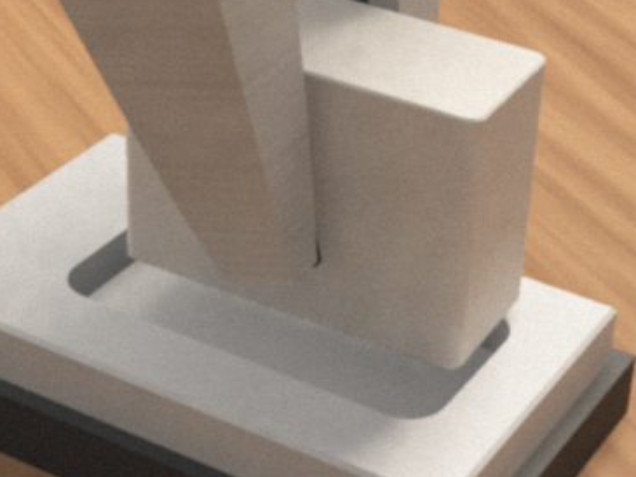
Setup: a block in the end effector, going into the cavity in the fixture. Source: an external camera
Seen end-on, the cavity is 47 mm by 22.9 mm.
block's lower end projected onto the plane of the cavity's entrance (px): (322, 288)
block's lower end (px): (322, 276)
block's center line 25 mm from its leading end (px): (331, 76)
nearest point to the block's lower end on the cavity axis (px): (288, 290)

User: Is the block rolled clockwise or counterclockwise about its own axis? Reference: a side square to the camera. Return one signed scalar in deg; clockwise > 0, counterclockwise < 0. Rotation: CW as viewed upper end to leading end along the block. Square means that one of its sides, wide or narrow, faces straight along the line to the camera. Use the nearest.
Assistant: 28
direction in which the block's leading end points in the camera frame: [-0.07, 0.85, 0.53]
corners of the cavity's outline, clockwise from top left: (51, 283), (172, 195), (524, 321), (424, 429)

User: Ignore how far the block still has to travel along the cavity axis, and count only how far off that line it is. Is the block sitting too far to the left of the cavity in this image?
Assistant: No

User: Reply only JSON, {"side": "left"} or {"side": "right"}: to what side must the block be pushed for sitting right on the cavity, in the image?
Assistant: {"side": "left"}

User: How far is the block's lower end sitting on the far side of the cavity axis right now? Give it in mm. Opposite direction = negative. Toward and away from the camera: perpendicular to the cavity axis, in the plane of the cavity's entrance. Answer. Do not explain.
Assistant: 3.0
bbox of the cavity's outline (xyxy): [51, 195, 524, 429]
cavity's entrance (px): (287, 302)
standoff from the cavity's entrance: 1.7 mm

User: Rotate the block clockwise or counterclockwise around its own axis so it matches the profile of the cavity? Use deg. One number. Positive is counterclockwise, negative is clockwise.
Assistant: -2

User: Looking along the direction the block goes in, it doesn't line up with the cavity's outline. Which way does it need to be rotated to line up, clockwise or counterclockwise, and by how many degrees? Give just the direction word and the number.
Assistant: clockwise 2
